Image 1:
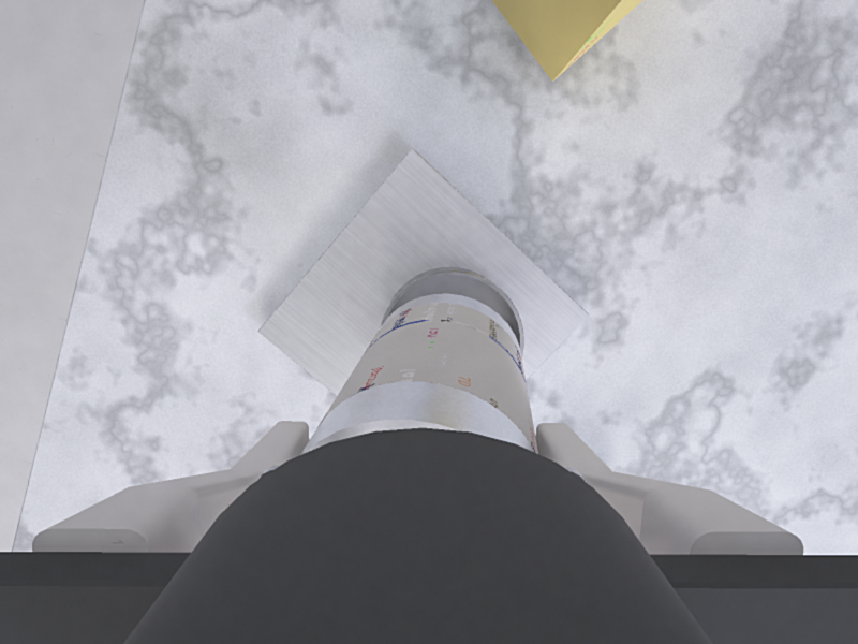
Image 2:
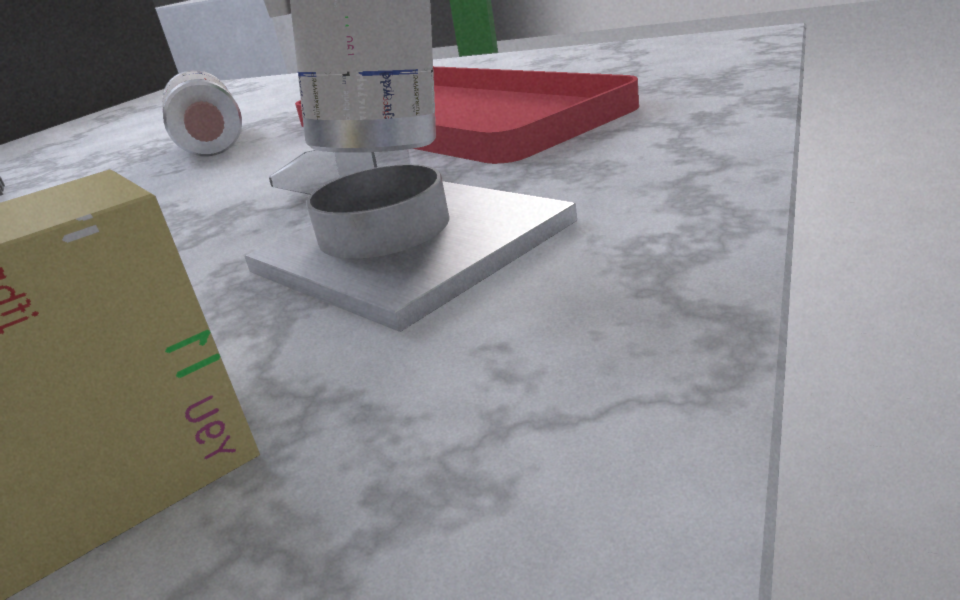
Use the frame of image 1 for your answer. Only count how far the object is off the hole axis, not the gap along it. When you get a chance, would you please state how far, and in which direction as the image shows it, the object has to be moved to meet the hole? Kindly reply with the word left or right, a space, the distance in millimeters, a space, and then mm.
right 2.7 mm
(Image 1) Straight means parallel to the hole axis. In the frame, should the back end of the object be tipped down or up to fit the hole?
up
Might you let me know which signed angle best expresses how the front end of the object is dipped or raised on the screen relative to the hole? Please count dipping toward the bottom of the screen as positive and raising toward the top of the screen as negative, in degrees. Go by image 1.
-9°
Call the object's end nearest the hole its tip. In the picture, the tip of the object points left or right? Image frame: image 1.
right
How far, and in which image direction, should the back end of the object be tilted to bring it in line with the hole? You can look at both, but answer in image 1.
7° to the right
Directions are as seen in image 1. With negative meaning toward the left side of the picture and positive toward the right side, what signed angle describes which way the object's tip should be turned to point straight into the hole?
-7°
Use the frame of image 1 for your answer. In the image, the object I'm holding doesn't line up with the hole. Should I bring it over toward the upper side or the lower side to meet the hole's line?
upper
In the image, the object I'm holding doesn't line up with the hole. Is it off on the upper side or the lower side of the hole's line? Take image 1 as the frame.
lower
